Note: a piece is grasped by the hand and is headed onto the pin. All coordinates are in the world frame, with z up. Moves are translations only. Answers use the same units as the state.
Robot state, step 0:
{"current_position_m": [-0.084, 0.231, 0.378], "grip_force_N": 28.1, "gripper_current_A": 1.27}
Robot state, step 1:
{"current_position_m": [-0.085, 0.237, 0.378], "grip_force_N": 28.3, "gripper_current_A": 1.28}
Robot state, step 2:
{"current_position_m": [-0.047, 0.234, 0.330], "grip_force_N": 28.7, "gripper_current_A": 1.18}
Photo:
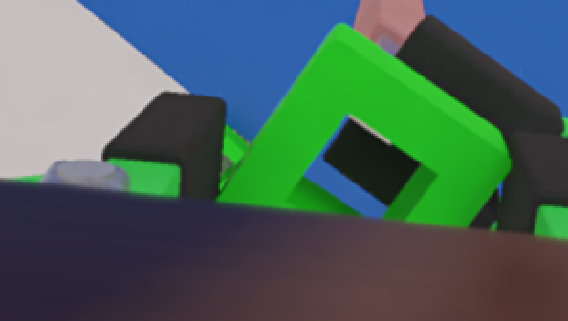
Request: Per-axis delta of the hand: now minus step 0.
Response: [0.037, 0.003, -0.048]
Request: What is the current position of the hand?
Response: [-0.047, 0.234, 0.330]
